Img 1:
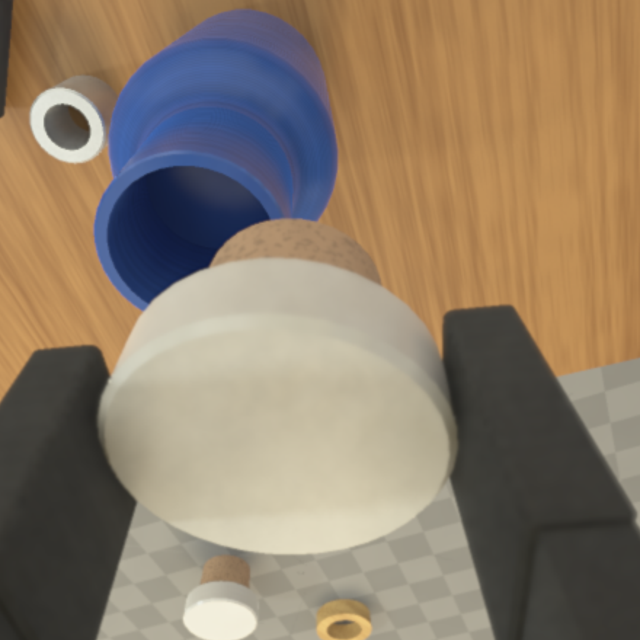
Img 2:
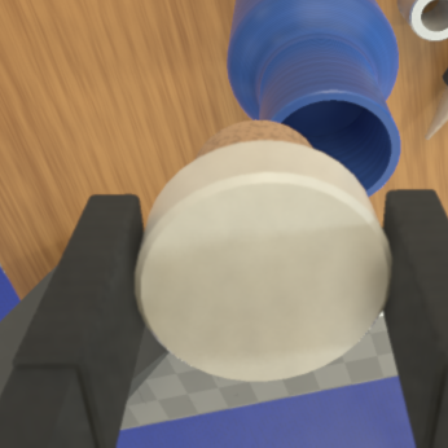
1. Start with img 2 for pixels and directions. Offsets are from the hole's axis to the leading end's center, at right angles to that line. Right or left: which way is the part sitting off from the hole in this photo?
left
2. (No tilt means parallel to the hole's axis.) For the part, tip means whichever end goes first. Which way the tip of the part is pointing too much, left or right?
It points too much to the left.
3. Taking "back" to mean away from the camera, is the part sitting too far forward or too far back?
too far forward
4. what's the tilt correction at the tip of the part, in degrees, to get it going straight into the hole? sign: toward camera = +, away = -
+5°
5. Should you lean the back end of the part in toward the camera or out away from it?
away
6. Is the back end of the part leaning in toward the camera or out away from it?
toward
